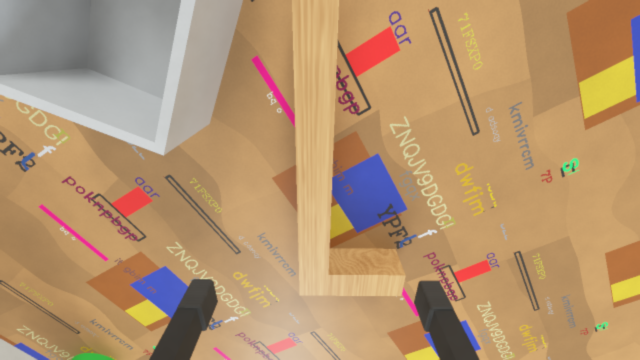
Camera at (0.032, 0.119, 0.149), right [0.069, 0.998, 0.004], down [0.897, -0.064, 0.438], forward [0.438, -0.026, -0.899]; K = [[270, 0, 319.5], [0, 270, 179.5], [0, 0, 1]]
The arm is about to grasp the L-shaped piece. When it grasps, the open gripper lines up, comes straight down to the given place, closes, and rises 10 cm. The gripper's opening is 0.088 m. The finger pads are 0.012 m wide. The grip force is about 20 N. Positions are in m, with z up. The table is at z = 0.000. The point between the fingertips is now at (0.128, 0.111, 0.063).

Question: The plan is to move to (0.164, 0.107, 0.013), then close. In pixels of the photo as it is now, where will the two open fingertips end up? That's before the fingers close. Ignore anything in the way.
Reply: (249, 268) and (380, 269)

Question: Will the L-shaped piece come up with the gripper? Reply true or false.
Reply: false

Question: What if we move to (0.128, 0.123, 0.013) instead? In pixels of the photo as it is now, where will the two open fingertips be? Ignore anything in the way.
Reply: (263, 222) and (408, 223)

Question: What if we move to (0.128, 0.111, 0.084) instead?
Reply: (197, 336) and (433, 337)

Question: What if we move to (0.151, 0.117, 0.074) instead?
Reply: (234, 346) and (432, 347)

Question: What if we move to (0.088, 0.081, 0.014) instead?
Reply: (175, 167) and (337, 169)
